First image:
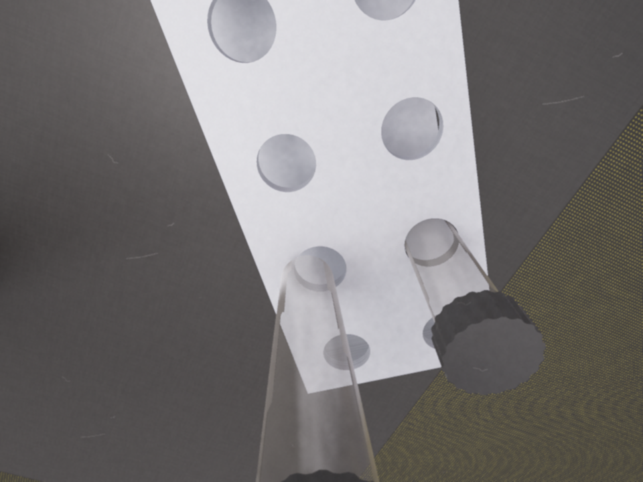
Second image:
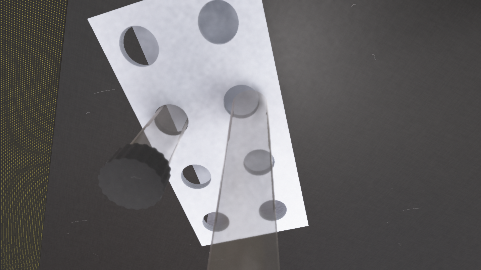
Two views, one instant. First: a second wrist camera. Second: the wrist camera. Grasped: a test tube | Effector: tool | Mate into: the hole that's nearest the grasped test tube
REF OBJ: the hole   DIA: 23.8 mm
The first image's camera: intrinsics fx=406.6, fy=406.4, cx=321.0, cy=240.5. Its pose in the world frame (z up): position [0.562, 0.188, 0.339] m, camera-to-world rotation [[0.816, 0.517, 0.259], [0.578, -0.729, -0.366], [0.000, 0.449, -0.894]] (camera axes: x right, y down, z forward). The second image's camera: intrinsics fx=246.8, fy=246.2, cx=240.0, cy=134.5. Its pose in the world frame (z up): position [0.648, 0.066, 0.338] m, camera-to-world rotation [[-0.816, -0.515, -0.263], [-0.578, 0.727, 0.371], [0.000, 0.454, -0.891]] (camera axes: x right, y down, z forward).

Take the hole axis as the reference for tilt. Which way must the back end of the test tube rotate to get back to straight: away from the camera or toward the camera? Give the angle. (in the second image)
Toward the camera, 10°

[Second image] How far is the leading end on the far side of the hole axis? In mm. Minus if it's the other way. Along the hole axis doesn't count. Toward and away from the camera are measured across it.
0

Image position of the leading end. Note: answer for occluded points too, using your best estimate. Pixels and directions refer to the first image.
[307, 279]

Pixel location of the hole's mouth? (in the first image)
[320, 269]

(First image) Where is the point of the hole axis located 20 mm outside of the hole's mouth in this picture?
[320, 294]

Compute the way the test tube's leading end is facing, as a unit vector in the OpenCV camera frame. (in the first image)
[-0.05, -0.27, 0.96]

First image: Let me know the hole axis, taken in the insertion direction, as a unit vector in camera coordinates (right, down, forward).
[0.00, -0.45, 0.89]

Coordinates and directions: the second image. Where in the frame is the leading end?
[250, 105]

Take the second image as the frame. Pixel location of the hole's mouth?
[241, 102]

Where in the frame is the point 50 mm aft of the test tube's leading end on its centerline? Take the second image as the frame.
[247, 159]

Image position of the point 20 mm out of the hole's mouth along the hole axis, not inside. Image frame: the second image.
[241, 113]

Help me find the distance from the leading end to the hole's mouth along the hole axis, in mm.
8 mm

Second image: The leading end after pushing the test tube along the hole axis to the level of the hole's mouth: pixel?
[249, 101]

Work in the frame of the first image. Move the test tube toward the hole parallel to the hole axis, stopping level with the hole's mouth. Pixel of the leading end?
[307, 270]

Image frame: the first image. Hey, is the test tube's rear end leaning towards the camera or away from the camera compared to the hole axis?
towards

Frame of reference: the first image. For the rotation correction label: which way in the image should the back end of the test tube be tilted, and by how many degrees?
Left, 3°

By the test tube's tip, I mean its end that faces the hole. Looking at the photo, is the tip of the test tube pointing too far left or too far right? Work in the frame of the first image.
It's pointing too far left.

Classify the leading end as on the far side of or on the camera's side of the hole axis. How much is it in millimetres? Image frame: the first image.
far side, 1 mm
